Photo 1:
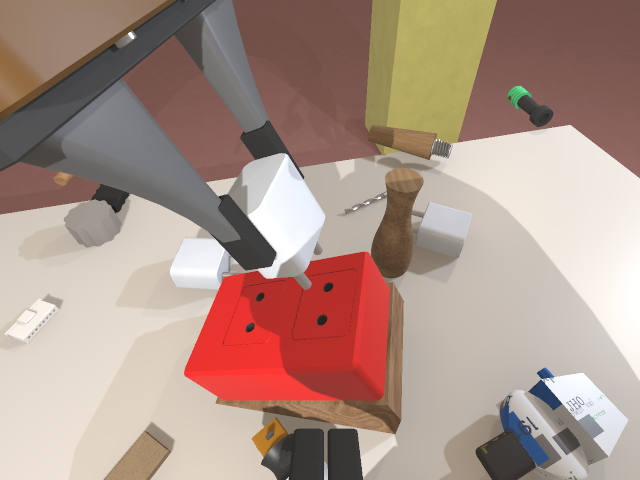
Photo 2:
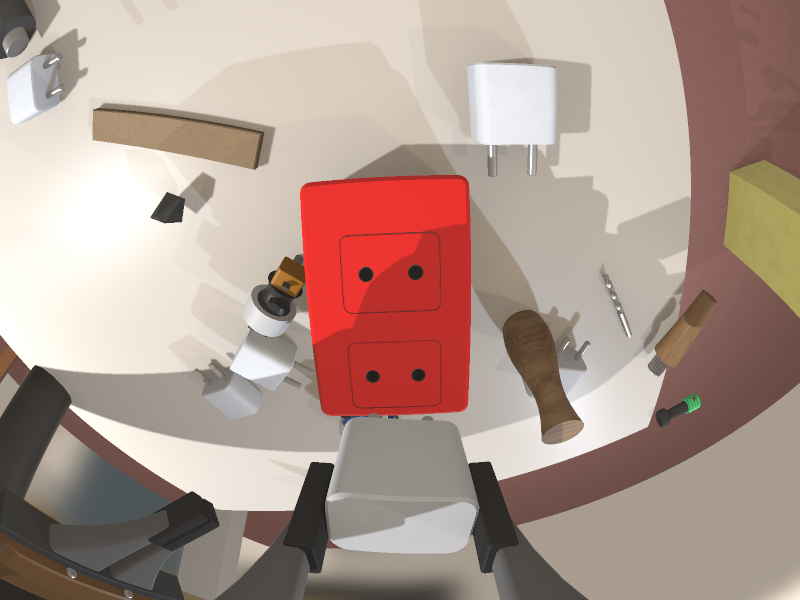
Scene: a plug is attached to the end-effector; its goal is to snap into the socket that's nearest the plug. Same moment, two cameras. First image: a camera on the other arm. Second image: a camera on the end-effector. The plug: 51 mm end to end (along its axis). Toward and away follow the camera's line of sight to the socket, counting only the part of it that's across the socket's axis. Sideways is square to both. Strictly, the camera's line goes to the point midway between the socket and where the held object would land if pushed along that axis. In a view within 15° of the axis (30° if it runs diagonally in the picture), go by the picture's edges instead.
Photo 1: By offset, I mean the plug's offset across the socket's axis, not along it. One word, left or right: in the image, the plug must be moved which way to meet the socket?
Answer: left
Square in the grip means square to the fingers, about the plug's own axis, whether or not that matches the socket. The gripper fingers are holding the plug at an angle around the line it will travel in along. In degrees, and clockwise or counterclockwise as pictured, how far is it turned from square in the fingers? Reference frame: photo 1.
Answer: 4 degrees, clockwise
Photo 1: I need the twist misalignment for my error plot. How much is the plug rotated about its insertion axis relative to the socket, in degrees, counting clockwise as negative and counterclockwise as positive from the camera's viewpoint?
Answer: -6°
